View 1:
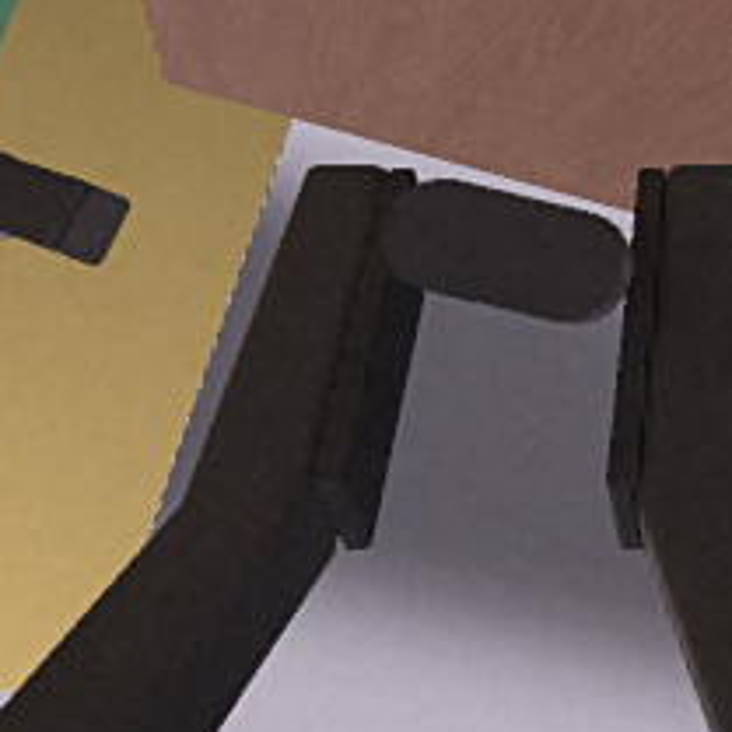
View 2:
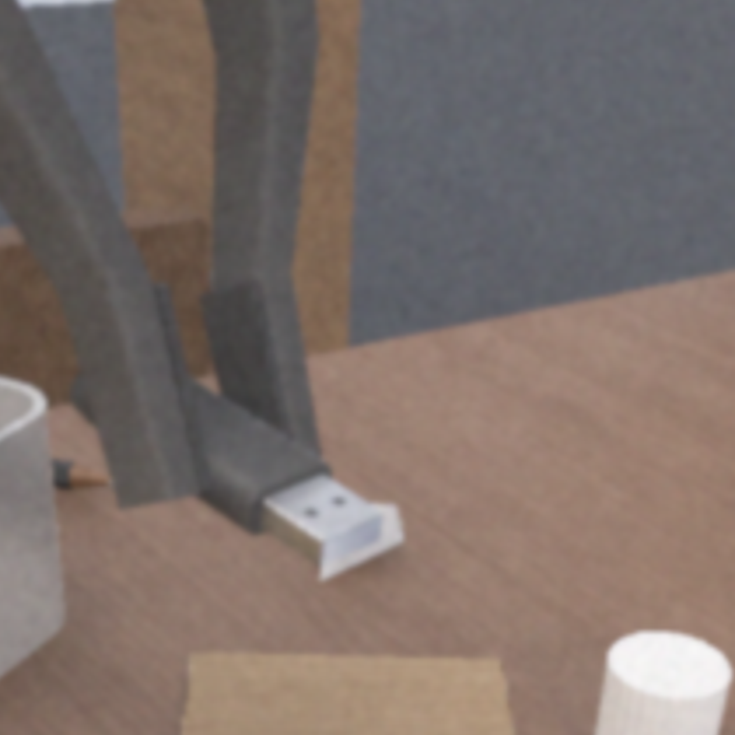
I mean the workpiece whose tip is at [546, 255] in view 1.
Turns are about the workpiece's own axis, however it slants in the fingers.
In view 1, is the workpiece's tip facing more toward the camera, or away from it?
away

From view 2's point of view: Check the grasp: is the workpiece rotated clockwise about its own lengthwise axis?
no
